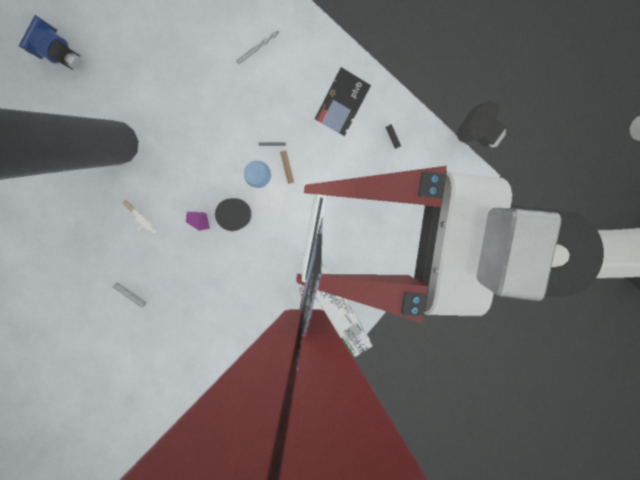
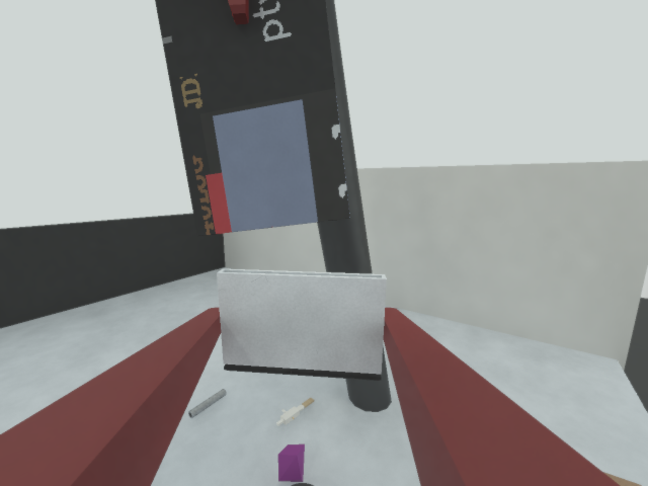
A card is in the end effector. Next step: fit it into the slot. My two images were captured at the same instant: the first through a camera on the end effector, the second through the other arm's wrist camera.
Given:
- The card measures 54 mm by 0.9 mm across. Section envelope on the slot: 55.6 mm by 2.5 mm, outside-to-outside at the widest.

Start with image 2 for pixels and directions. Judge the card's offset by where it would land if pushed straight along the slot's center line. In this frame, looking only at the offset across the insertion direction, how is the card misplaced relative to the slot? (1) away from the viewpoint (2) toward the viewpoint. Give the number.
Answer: 1

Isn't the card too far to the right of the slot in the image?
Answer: No

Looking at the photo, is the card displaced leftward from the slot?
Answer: Yes

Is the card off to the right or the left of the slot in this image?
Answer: The left

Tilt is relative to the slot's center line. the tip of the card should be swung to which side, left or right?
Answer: left

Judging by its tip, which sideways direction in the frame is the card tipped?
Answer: Right

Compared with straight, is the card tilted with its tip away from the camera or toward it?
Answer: It's tilted with its tip toward the camera.
